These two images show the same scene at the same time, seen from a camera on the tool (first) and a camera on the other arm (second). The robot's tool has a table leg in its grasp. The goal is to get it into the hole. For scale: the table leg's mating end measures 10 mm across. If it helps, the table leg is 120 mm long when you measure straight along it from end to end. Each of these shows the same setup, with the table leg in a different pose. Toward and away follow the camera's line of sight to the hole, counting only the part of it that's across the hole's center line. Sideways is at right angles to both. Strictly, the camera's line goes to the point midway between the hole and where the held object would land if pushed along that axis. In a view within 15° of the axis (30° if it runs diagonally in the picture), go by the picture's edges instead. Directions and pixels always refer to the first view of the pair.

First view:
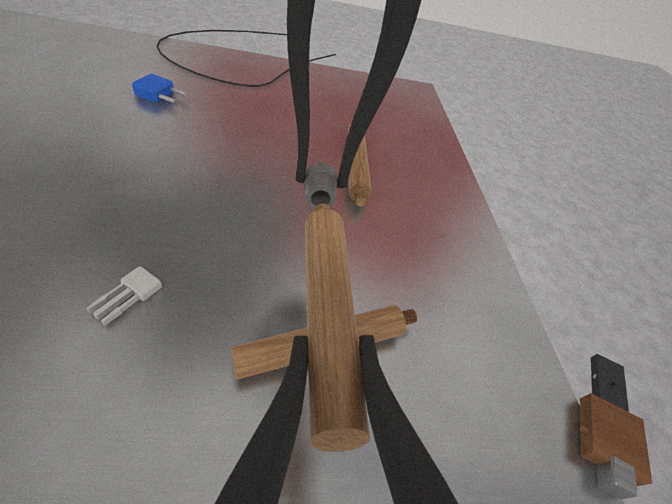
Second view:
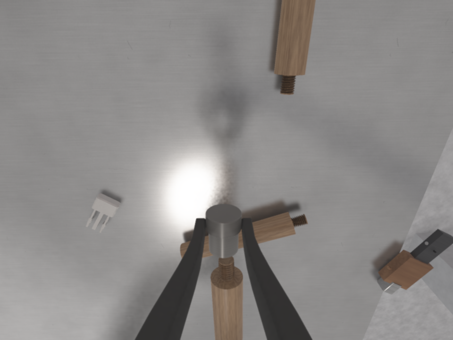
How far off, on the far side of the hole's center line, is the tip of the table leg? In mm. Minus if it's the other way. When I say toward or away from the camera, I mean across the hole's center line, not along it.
1
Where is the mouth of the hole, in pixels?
[320, 198]
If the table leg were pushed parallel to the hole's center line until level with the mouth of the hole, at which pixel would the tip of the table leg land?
[323, 200]

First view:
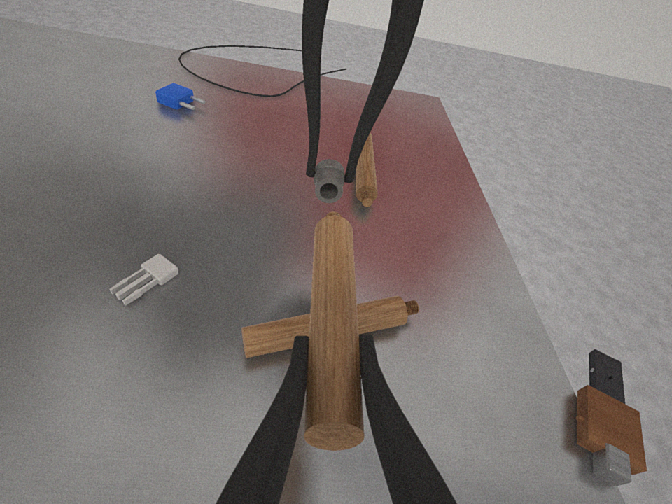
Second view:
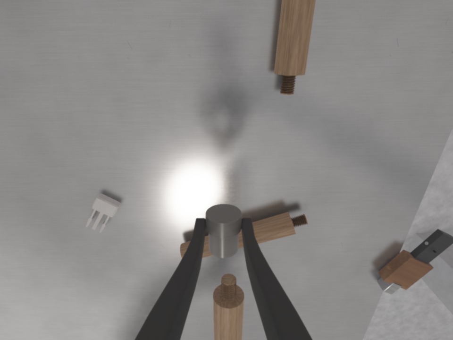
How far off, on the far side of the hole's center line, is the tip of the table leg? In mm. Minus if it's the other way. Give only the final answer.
2
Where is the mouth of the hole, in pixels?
[328, 191]
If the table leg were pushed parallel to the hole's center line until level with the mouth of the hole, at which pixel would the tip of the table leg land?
[333, 194]

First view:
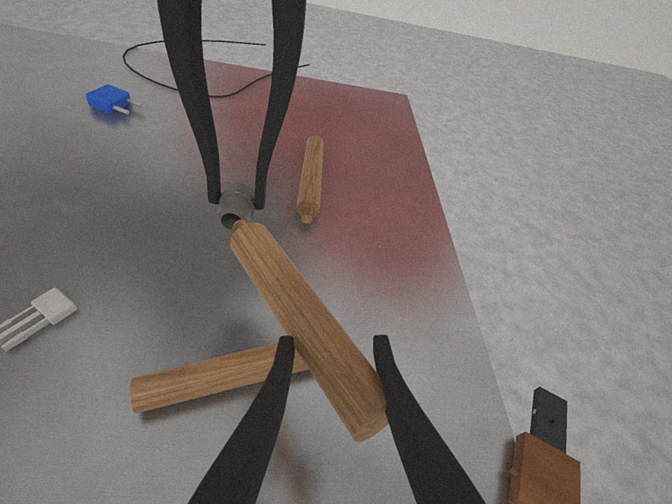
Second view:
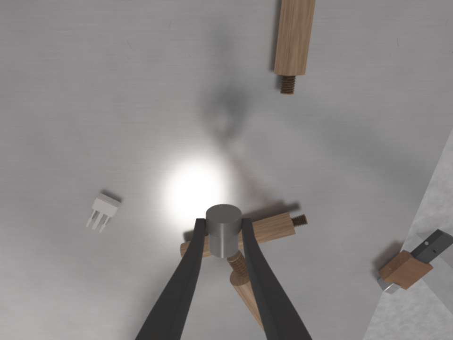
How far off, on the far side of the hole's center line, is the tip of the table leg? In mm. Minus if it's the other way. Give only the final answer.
-2
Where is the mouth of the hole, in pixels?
[231, 221]
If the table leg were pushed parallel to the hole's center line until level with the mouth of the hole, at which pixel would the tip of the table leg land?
[242, 221]

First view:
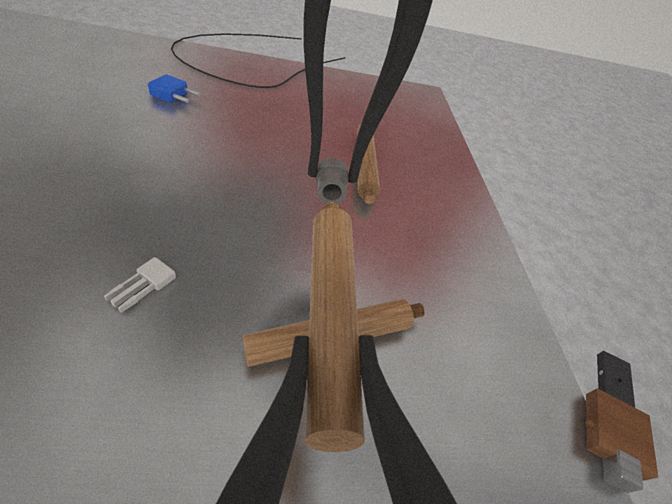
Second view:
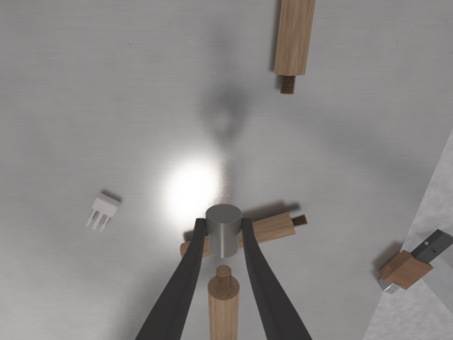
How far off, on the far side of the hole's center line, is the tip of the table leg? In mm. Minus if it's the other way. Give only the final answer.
0
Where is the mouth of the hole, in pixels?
[332, 192]
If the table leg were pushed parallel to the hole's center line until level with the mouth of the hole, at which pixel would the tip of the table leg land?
[332, 192]
